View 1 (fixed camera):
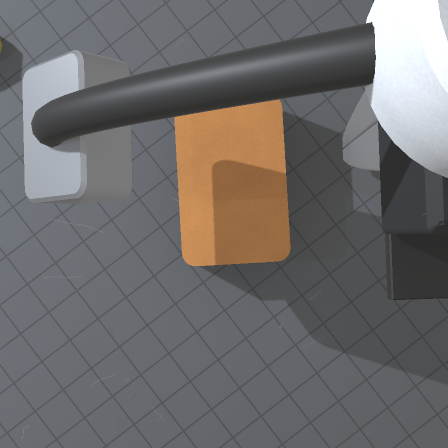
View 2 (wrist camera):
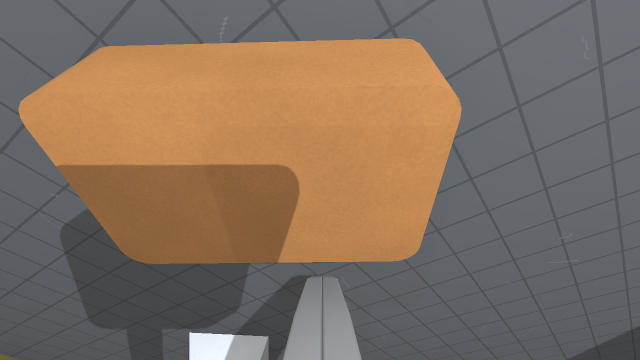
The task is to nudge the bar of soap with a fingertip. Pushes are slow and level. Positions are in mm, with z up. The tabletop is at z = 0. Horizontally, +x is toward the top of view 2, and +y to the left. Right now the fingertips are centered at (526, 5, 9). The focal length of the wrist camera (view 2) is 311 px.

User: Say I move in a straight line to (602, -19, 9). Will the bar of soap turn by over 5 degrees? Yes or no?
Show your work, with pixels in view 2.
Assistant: The push goes from (322, 281) to (431, 105).
In view 2, it goes mostly up.
The center of mass is at (264, 164). Projected to the push's height, it's at (265, 158).
The push's line passes right of the center of mass.
Pushing up, right of the center of mass, turns it counterclockwise.
Answer: Yes

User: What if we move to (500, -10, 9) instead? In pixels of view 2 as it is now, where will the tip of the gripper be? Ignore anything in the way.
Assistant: (355, 311)

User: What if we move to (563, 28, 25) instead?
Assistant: (238, 260)
